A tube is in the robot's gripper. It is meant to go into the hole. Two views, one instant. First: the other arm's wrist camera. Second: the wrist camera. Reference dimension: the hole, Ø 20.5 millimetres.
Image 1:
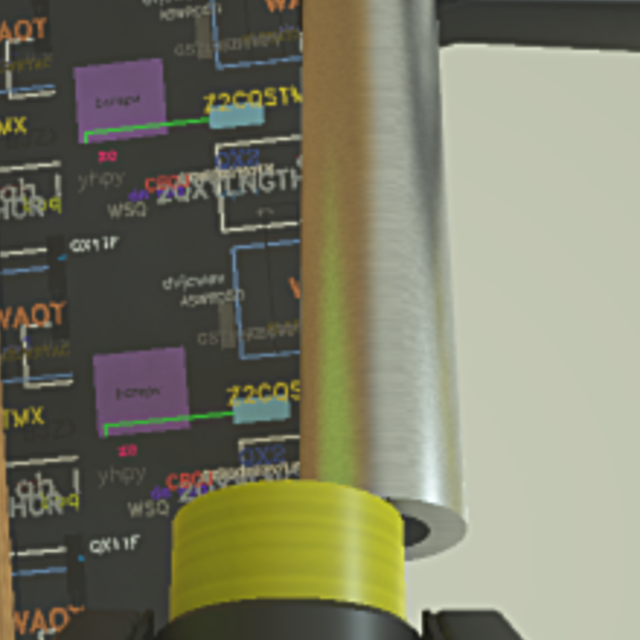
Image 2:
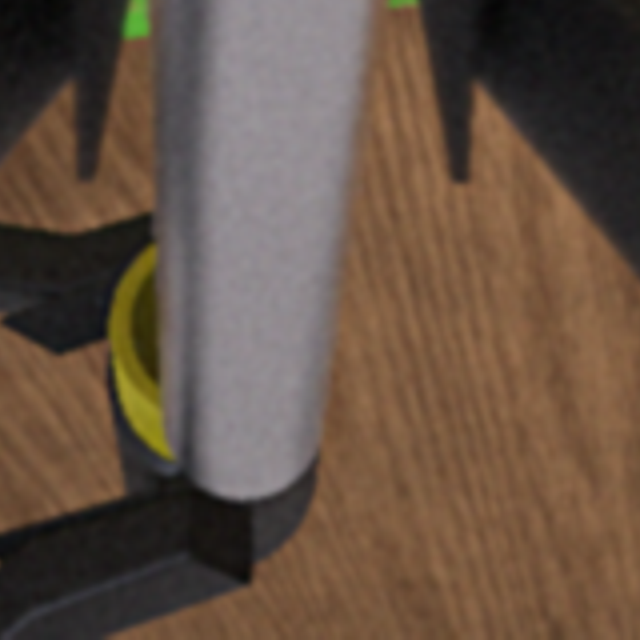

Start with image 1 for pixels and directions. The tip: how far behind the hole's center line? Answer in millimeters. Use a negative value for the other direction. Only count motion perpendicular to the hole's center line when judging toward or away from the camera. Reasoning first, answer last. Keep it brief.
Image 1: tip at (382, 532), hole at (288, 524)
Image 2: tip at (243, 408), hole at (212, 318)
Let g be the gap along the axis, d the offset away from image 1's camera, and s the offset to the right in image 1
s ≈ 10.6 mm
In image 1 it looks -0.9 mm out along the axis: 0.93 g - 0.36 d + 0.02 s = -0.9
In image 2 it looks 3.0 mm across the axis (right is positive): 0.99 d - 0.13 s = 3.0
Solving: g = 0.5 mm, d = 4.4 mm
Final answer: 4.4

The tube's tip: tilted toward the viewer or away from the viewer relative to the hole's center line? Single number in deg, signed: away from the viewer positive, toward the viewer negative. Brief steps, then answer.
Tip at (382, 532)
50 mm back along its center line: (373, 183)
If it were straight, that would be at (370, 174)
The difference has a component of 9.3 px away from the viewer
At about 5.22 px/mm, that's 9.3 / 5.22 = 1.8 mm
Its back end leans asin(1.8 / 50) = 2° that way, so its tip points toward the viewer
Final answer: -2

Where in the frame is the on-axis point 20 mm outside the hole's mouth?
(288, 364)

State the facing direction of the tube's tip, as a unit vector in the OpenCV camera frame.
[-0.01, 0.93, -0.37]

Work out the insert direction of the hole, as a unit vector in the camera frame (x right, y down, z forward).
[0.00, 0.94, -0.34]

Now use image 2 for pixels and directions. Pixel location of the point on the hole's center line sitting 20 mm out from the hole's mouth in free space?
(208, 236)

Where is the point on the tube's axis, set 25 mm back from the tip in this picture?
(249, 310)

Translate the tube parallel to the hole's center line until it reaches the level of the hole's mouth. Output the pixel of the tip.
(243, 410)

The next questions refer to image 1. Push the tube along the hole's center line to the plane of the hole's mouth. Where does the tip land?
(382, 537)

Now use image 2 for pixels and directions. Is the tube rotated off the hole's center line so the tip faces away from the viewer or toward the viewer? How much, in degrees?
1° away
